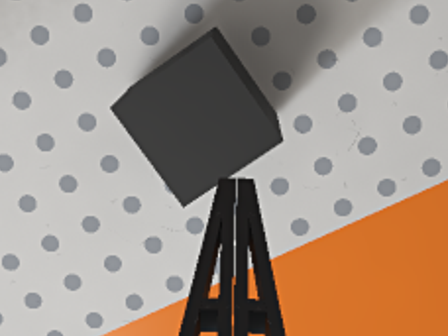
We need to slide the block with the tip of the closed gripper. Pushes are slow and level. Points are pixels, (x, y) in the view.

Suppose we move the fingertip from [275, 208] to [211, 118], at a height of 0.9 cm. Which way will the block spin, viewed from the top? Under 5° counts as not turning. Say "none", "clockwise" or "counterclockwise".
none

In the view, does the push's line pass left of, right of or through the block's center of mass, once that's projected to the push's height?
Through it

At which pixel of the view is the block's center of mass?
[200, 111]
